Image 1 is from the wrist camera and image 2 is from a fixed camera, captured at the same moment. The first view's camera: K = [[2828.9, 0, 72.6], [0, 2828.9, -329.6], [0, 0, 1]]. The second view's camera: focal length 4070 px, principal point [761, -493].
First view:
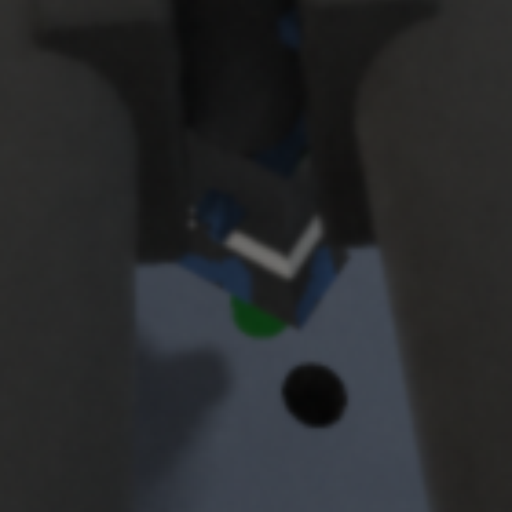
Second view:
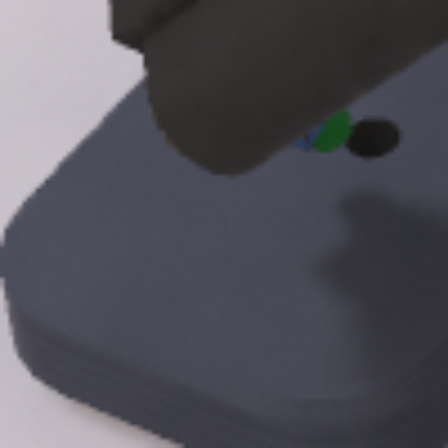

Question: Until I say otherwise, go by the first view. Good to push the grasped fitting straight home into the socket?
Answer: No. Swing the grasped fitting's top 16.2° to the right and 7.1° toward the bottom of the picture, pivoting on its leading end. Move the grasped fitting 5 mm to the right and 3 mm toward the bottom of the picture. Then push it straight in.
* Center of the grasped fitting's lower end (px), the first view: [262, 313]
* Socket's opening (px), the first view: [314, 395]
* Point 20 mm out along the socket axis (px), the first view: [407, 268]
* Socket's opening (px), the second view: [372, 138]
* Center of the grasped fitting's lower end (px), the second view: [327, 130]
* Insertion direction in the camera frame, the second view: [0.03, 0.82, 0.57]
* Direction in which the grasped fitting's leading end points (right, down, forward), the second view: [0.12, 0.61, 0.78]
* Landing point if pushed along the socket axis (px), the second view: [334, 186]
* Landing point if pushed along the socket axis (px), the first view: [240, 346]
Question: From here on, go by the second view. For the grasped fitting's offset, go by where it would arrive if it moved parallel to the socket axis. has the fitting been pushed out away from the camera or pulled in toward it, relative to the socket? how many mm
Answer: pulled in toward the camera, 4 mm
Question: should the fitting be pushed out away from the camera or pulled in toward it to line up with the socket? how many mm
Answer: pushed out away from the camera, 4 mm
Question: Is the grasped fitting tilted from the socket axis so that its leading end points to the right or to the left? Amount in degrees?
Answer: Unclear from this view: probably between 14.0° left and 15.0° right. A closer look or another angle would help.
